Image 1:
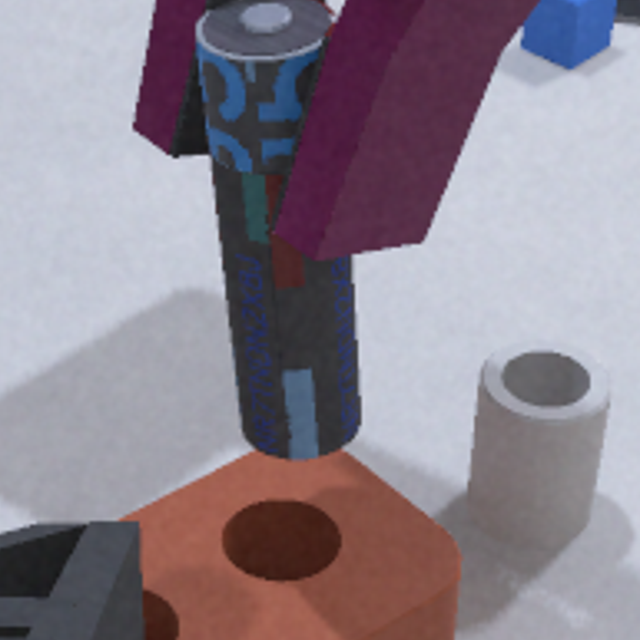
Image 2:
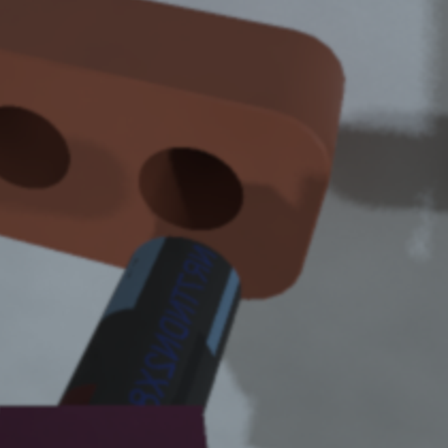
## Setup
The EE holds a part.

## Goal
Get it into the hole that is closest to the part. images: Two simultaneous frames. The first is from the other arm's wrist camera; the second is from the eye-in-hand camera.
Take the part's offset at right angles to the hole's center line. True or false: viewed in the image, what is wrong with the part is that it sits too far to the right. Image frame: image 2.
True
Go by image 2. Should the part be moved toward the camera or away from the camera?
away from the camera
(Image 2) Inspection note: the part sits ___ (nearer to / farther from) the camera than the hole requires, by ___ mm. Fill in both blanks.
Nearer to, 0.8 mm
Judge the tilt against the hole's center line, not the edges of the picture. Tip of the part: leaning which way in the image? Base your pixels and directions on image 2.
Right
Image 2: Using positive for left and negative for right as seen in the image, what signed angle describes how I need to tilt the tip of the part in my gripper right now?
3°
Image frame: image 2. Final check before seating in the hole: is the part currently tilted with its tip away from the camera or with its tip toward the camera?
It is tilted with its tip 4° away from the camera.
